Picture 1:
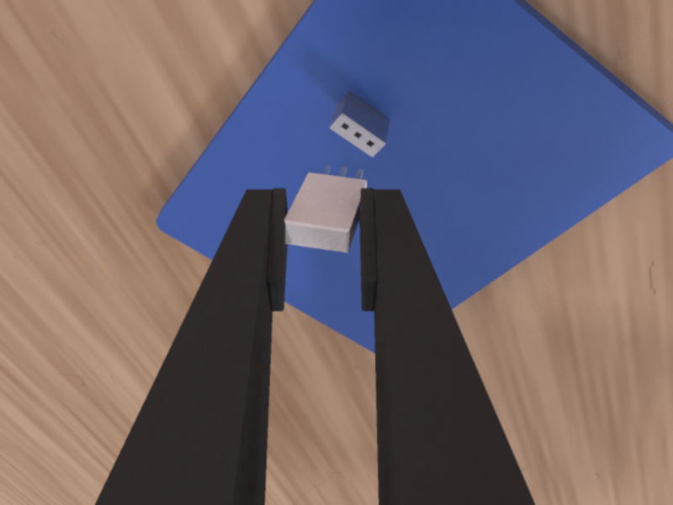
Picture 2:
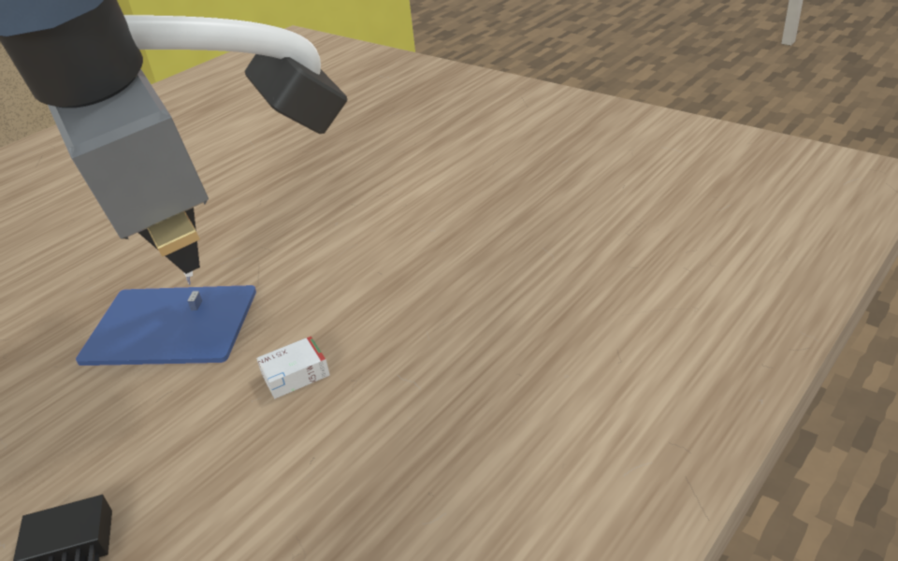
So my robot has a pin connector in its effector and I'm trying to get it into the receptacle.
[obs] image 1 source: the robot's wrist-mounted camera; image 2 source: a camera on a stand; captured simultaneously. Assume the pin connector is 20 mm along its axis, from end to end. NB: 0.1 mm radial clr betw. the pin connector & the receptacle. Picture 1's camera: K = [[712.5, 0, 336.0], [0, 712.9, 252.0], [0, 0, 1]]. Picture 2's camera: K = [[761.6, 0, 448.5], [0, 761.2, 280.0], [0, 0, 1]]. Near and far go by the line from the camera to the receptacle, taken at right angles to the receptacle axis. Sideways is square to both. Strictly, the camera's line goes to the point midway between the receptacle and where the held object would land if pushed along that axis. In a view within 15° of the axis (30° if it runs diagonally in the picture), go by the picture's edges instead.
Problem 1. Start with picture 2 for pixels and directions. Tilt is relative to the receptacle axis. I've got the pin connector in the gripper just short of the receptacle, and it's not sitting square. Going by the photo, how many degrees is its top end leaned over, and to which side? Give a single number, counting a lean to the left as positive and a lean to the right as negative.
-12°
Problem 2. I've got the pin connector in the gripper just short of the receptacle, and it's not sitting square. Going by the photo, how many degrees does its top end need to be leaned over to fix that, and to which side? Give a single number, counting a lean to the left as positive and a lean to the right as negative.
12°
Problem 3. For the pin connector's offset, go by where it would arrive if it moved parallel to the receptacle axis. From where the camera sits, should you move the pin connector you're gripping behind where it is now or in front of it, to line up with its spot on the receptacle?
In front
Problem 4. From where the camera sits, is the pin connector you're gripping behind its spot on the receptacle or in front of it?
Behind
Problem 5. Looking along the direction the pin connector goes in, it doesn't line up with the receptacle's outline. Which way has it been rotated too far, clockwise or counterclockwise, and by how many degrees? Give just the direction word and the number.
counterclockwise 34
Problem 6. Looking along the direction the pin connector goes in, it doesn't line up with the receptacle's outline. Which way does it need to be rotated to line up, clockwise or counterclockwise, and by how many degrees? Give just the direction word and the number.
clockwise 34
